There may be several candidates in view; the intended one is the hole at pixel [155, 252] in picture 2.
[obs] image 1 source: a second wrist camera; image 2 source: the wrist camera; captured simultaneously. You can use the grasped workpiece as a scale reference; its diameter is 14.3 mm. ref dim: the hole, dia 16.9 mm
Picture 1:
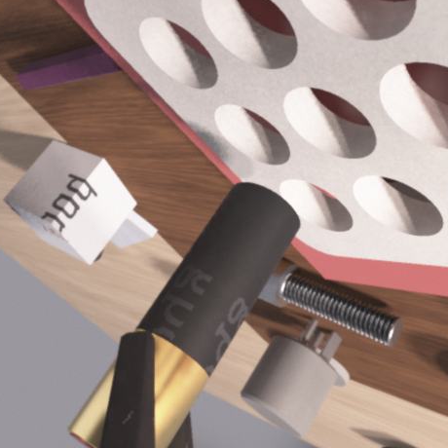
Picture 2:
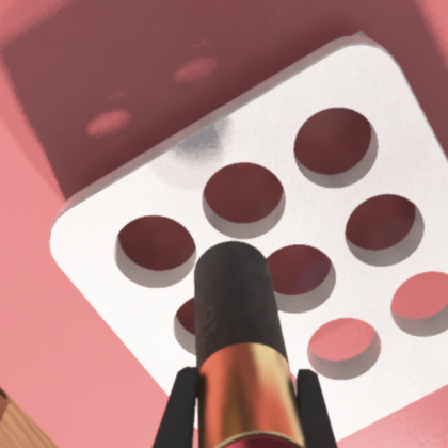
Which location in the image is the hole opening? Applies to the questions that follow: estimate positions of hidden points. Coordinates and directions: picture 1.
[315, 206]
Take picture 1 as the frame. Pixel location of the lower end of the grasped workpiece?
[266, 206]
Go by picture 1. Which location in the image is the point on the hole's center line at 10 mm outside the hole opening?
[291, 244]
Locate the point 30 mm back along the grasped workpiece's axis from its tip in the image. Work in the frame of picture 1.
[177, 345]
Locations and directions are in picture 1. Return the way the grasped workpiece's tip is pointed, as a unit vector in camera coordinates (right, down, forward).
[0.52, -0.75, 0.41]
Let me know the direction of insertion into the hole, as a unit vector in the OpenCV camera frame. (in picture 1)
[0.54, -0.77, 0.35]
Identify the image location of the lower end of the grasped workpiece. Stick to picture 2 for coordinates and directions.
[231, 272]
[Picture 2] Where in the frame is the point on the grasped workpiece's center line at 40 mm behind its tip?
[249, 420]
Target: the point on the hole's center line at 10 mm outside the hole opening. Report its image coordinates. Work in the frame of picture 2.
[150, 276]
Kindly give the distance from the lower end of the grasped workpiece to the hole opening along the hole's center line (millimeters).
12 mm
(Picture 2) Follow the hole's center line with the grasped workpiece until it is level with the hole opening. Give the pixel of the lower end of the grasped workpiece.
[231, 245]
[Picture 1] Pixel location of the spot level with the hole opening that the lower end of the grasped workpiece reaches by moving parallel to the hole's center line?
[297, 159]
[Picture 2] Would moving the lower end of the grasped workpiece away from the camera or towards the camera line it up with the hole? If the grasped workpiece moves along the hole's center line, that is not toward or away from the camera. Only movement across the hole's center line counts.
away
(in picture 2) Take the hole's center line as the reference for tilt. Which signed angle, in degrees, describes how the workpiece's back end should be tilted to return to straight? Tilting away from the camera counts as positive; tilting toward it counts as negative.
-2°
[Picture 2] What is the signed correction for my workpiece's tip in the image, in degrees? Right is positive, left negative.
4°
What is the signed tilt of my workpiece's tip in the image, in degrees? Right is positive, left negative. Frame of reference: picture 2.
-4°
